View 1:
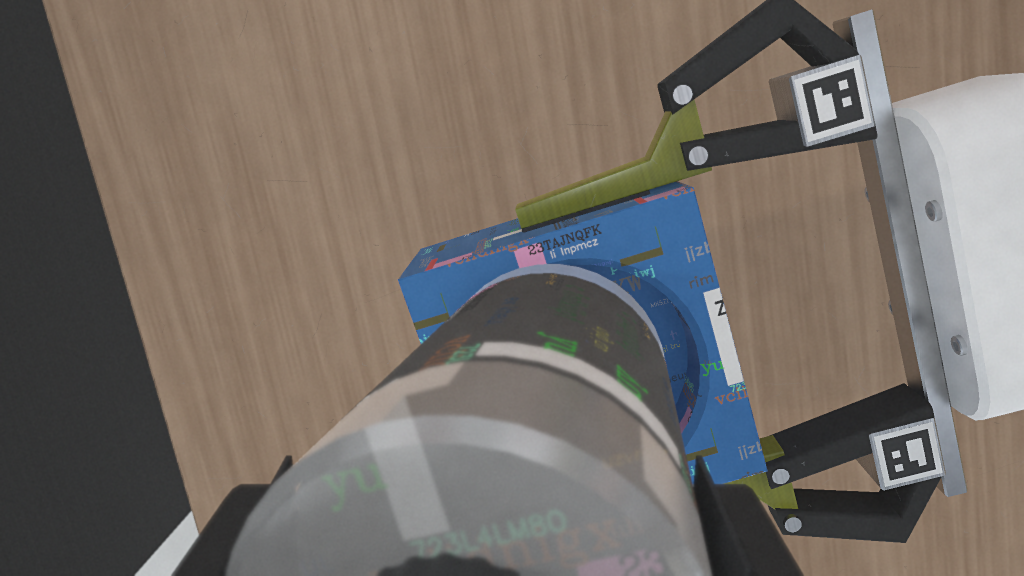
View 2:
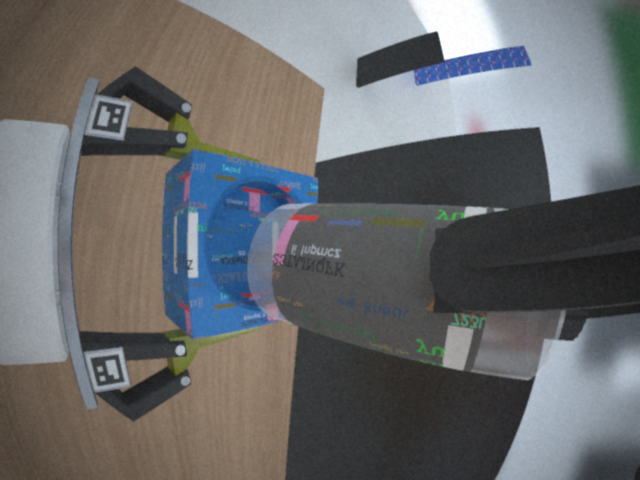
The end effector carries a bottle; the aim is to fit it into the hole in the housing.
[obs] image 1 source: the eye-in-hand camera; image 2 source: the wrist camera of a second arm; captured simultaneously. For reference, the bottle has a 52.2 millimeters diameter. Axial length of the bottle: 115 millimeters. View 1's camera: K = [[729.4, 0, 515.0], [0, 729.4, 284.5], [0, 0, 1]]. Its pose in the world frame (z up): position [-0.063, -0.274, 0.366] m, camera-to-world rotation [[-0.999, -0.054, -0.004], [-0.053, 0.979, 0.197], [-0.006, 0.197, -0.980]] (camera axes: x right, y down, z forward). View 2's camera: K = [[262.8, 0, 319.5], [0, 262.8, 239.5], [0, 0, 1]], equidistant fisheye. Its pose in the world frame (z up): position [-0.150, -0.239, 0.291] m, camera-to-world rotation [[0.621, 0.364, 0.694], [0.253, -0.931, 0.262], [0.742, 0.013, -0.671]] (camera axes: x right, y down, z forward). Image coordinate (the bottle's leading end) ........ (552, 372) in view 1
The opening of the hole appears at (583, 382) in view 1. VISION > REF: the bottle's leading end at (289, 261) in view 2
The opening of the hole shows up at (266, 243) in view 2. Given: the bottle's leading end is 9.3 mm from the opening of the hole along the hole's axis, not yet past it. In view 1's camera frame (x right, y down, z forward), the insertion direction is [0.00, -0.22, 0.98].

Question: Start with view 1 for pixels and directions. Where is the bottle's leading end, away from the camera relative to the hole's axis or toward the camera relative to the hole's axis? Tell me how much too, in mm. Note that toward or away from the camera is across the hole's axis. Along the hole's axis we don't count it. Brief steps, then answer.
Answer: View 1: leading end at (552, 372), hole at (583, 382)
View 2: leading end at (289, 261), hole at (266, 243)
Let g be the gap along the axis, d the offset away from view 1's camera, and s the offset to the right in view 1
s ≈ -6.7 mm
In view 1 it looks -4.1 mm out along the axis: 0.36 g + 0.93 d + 0.05 s = -4.1
In view 2 it looks 10.3 mm out along the axis: 0.59 g + 0.08 d - 0.8 s = 10.3
Solving: g = 9.4 mm, d = -7.7 mm
Answer: Toward, 7.7 mm
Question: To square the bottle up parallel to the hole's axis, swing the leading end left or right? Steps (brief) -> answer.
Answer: Leading end at (552, 372)
50 mm back along its center line: (526, 457)
If it were straight, that would be at (567, 471)
The difference has a component of 38.0 px left
At about 5.91 px/mm, that's 38.0 / 5.91 = 6.4 mm
Its back end leans asin(6.4 / 50) = 7° that way, so its leading end points right
Answer: Left
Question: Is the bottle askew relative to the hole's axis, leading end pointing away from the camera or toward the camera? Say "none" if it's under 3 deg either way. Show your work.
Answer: Leading end at (552, 372)
50 mm back along its center line: (526, 457)
If it were straight, that would be at (567, 471)
The difference has a component of 20.2 px toward the camera
At about 5.46 px/mm, that's 20.2 / 5.46 = 3.7 mm
Its back end leans asin(3.7 / 50) = 4° that way, so its leading end points away from the camera
Answer: Away
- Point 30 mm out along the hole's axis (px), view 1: (596, 432)
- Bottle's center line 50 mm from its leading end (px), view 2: (395, 278)
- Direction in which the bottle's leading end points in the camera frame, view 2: [-0.82, -0.08, 0.57]
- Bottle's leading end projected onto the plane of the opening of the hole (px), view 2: (276, 260)
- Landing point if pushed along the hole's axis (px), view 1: (551, 359)
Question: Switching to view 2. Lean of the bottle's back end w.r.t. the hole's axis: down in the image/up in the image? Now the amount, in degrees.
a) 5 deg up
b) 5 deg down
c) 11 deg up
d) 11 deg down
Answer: b
